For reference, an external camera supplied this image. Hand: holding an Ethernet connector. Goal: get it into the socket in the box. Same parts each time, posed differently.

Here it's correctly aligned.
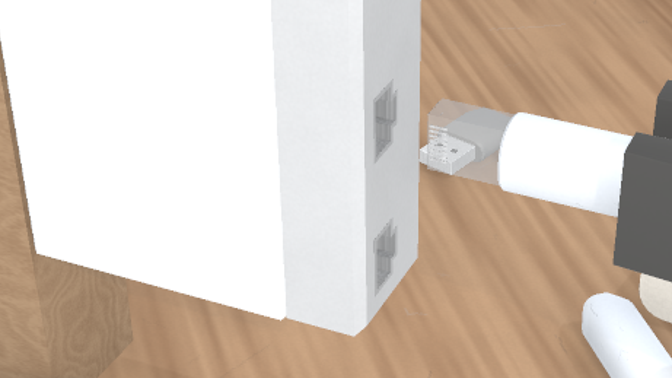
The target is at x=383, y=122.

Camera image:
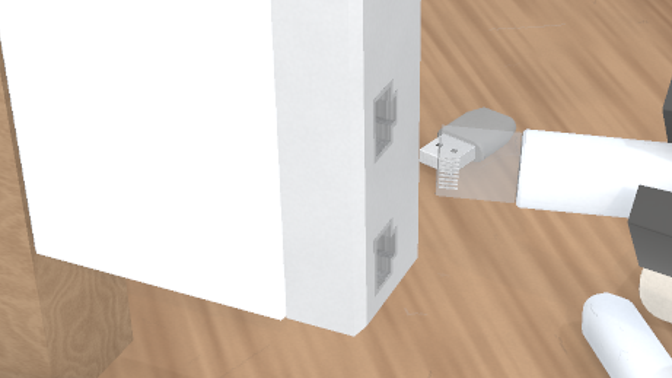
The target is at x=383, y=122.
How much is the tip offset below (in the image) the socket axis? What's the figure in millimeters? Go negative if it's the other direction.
4.7

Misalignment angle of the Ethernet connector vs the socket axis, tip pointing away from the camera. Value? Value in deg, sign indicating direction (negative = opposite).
-16.7

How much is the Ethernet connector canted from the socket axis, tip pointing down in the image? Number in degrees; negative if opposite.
7.4

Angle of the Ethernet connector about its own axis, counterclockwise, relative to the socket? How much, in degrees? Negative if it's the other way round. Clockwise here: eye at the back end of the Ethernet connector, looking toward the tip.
9.8

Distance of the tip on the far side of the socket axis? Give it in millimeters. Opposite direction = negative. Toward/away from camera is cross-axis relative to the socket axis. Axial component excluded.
-1.4
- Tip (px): x=438, y=160
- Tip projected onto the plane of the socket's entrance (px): x=374, y=145

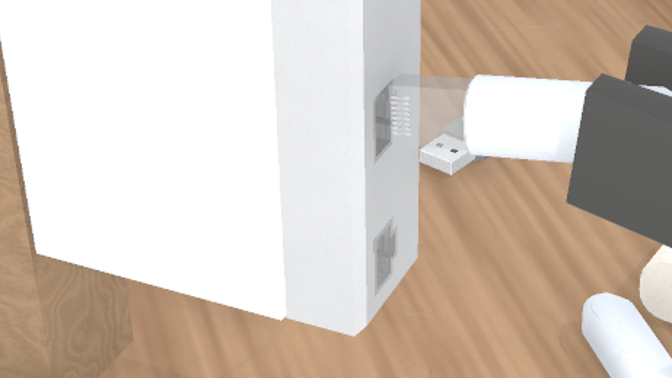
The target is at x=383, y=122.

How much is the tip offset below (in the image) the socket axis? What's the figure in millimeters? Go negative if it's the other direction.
-2.8

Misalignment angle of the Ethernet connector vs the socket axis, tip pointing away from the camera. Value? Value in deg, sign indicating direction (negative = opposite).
-2.0

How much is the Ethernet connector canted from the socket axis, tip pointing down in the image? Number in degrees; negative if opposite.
8.0

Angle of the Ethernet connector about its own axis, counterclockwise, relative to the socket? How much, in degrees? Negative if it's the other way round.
-7.7

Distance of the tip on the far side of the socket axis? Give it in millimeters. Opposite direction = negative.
-1.9
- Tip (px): x=394, y=108
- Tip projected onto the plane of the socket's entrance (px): x=382, y=106

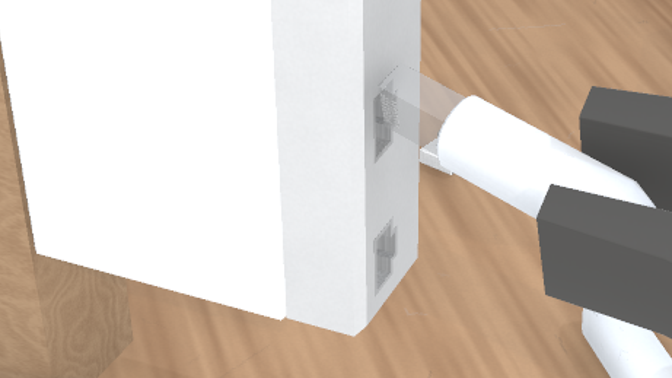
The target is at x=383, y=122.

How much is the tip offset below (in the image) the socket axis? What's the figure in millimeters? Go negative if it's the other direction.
-5.3

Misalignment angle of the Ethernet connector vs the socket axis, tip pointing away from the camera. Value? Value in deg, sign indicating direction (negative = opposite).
6.3

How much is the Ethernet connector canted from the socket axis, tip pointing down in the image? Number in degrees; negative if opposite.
-14.6

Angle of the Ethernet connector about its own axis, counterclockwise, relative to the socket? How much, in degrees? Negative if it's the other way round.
21.3

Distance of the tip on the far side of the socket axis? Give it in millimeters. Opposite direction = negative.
-3.5
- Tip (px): x=391, y=94
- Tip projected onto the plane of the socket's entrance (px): x=382, y=92

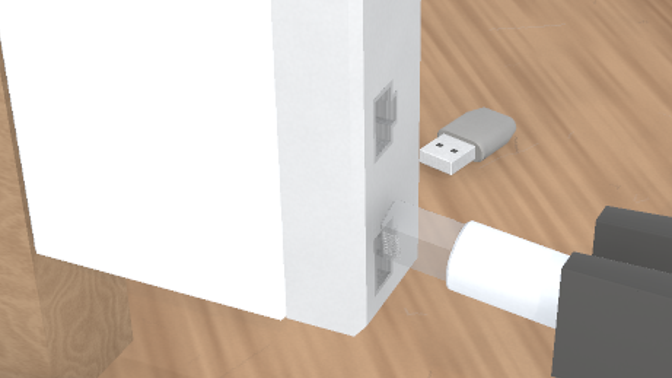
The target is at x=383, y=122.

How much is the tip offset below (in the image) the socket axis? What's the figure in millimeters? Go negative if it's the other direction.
19.6

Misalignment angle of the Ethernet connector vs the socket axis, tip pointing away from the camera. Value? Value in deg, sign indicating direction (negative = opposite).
-4.4

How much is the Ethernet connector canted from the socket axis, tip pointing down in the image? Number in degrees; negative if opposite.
-6.2

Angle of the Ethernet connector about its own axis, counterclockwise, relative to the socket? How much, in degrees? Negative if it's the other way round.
20.5

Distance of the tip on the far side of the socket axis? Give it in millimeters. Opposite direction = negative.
13.5
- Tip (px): x=388, y=228
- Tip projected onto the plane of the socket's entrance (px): x=383, y=227

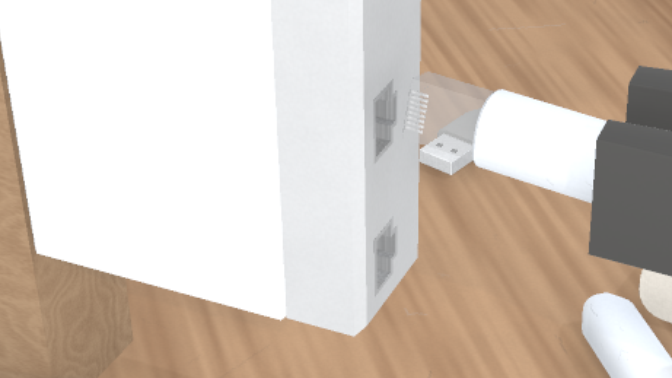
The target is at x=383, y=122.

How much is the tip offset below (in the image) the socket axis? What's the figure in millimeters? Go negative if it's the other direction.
-4.5

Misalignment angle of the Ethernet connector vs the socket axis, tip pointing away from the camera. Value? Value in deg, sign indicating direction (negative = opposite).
2.1

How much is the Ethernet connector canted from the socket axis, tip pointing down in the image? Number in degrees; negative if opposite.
-4.5

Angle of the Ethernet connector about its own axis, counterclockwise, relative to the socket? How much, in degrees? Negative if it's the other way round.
-12.8

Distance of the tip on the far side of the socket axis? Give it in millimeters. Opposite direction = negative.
-1.7
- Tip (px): x=414, y=104
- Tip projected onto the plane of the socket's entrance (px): x=385, y=97

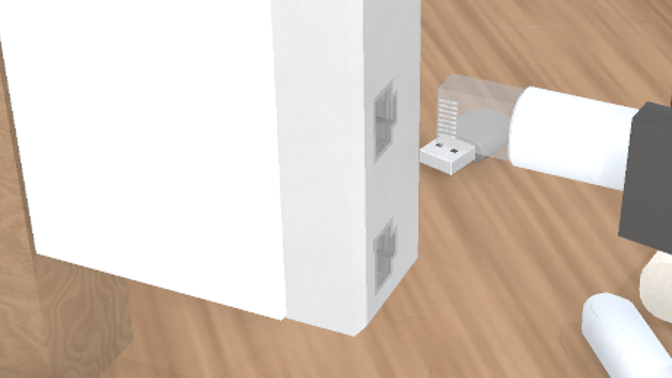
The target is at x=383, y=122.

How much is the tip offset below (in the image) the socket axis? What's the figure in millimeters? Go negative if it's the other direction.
-4.8

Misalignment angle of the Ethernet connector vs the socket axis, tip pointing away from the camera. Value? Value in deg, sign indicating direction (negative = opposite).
0.0

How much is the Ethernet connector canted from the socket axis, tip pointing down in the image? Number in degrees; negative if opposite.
0.0

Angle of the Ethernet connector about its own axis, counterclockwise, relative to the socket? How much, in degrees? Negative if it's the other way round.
-1.7

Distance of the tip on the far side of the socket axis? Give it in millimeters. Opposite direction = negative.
-2.6
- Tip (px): x=442, y=108
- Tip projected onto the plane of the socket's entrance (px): x=383, y=95

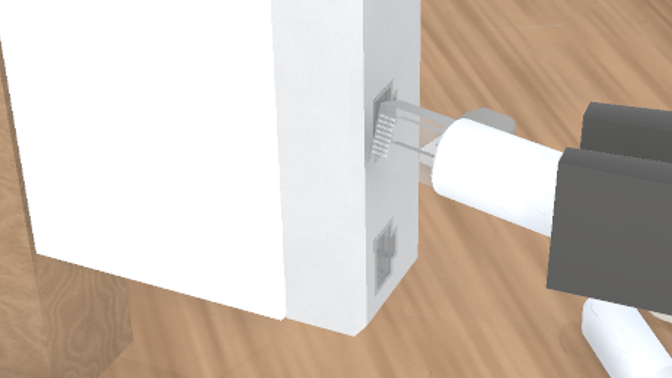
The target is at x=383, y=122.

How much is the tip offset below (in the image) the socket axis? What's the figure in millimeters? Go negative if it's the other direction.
1.5

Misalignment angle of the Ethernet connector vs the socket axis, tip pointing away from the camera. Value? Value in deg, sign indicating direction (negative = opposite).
9.3

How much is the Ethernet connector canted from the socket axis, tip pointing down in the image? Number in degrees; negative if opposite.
-6.4

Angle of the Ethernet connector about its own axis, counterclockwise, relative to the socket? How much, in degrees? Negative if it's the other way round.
-20.2

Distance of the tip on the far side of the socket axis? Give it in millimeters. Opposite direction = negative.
-1.9
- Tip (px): x=383, y=130
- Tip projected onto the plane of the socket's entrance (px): x=377, y=129
